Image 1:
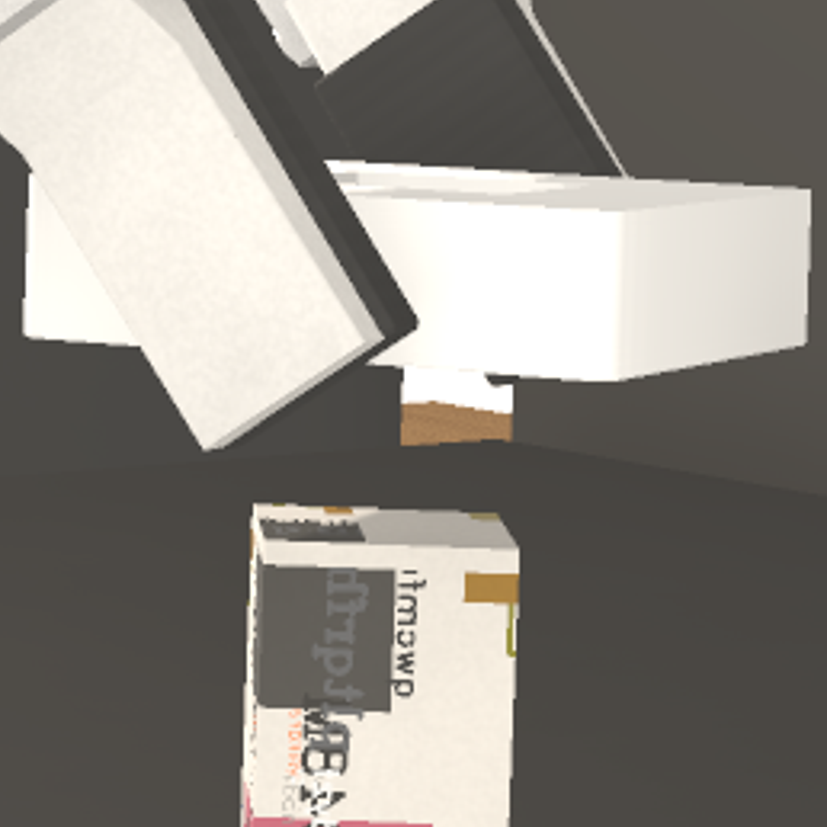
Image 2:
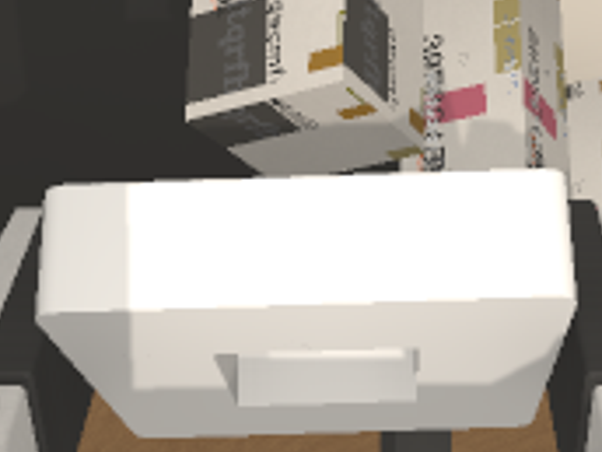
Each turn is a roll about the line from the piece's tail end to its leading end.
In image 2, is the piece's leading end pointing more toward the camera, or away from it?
away

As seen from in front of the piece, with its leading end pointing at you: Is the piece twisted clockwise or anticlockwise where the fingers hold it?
clockwise
